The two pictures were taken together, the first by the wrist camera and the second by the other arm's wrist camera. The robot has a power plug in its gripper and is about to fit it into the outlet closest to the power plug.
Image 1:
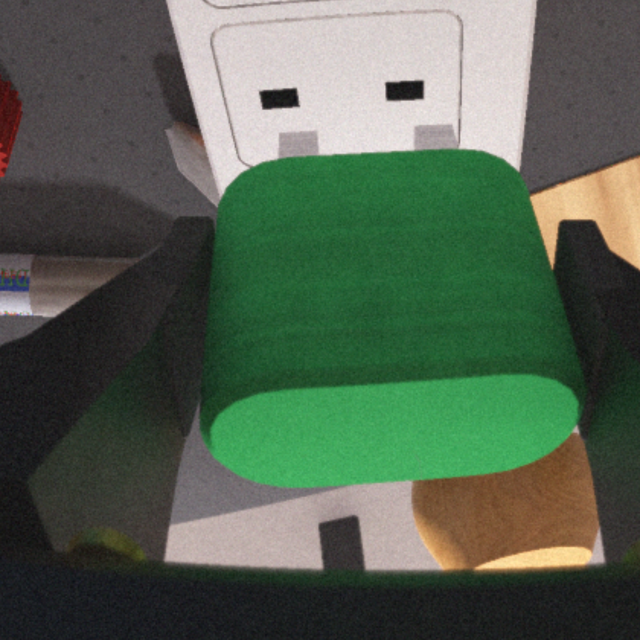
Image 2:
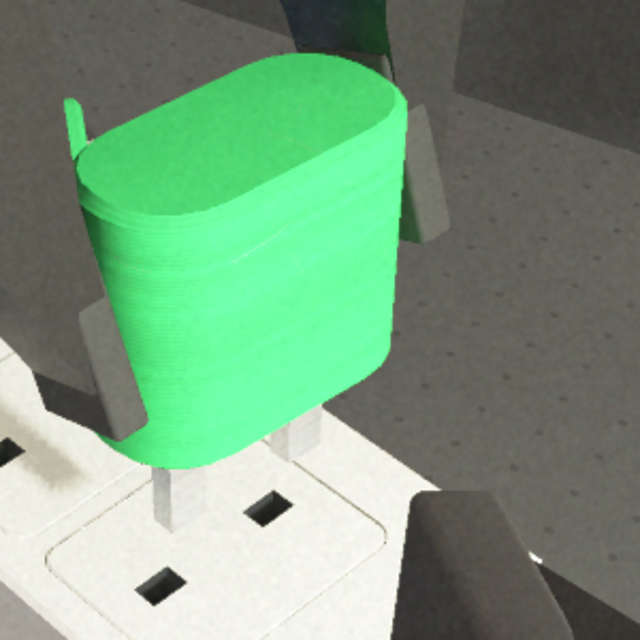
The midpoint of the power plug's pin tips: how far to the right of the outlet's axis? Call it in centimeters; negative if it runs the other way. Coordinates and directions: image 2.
0.30

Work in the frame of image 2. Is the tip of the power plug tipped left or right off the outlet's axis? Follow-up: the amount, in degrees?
Right, 2 deg

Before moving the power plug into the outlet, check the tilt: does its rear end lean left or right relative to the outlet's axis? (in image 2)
Left

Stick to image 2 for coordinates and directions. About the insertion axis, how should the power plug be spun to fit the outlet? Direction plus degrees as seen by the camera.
CCW 3°

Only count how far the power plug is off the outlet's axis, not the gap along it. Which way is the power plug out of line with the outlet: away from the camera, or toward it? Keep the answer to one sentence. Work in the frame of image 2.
It is out of line away from the camera.

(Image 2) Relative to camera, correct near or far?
Near

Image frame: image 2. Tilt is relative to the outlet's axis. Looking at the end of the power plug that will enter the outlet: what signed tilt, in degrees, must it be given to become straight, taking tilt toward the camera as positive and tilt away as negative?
-6°

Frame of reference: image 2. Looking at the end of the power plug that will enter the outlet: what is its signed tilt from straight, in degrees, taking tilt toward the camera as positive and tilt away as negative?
6°
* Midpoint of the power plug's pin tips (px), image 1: (366, 135)
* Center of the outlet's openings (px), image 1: (341, 94)
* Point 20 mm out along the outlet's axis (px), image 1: (341, 175)
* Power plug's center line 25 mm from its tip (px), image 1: (376, 242)
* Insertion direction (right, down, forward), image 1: [-0.05, -0.78, 0.62]
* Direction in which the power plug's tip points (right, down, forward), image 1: [-0.10, -0.72, 0.69]
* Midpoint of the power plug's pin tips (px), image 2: (238, 484)
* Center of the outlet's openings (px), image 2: (215, 546)
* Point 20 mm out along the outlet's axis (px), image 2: (218, 452)
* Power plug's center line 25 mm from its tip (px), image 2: (238, 343)
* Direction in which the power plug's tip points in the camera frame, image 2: [0.09, 0.71, 0.69]
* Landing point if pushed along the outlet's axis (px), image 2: (236, 533)
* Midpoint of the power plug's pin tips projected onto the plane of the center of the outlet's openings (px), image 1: (365, 94)

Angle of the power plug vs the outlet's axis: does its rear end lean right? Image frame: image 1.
Yes

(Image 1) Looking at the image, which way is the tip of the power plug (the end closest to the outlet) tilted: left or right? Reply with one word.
left
